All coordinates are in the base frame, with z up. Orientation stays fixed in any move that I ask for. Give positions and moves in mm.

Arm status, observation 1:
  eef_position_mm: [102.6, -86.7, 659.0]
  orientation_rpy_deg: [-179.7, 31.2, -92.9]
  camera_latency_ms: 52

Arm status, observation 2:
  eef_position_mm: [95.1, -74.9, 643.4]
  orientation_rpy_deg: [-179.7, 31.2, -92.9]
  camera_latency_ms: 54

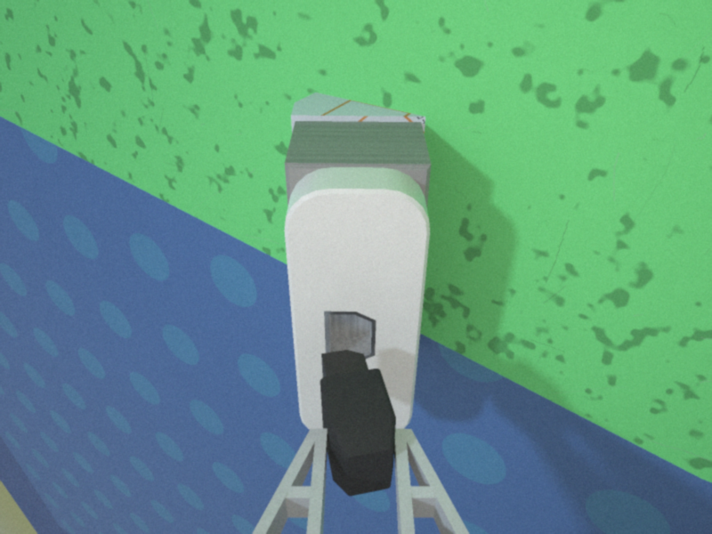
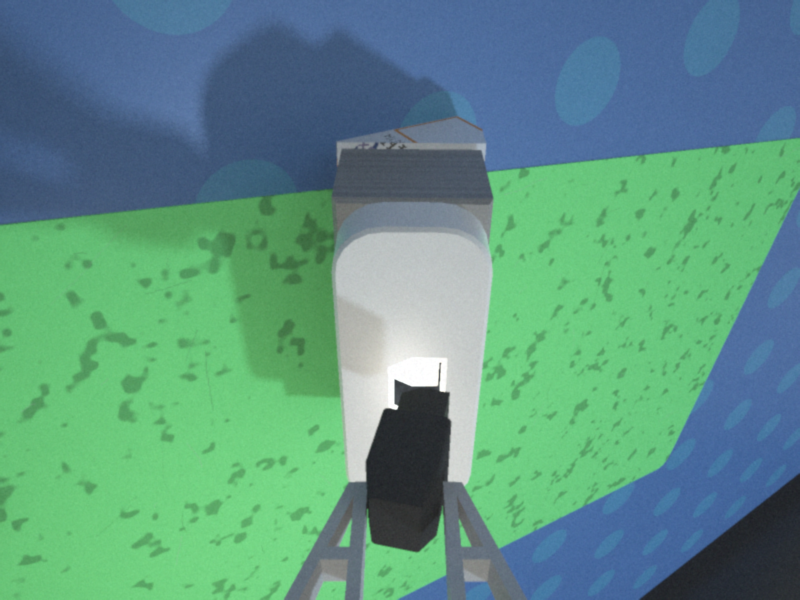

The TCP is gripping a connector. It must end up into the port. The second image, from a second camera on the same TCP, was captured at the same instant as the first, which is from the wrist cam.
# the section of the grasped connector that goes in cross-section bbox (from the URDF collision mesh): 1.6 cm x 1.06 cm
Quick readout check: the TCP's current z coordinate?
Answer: 643.4 mm
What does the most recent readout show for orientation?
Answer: [-179.7, 31.2, -92.9]
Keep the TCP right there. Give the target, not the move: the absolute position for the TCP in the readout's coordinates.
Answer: [95.1, -74.9, 643.4]
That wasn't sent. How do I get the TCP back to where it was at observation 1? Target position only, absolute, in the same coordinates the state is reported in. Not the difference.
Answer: [102.6, -86.7, 659.0]
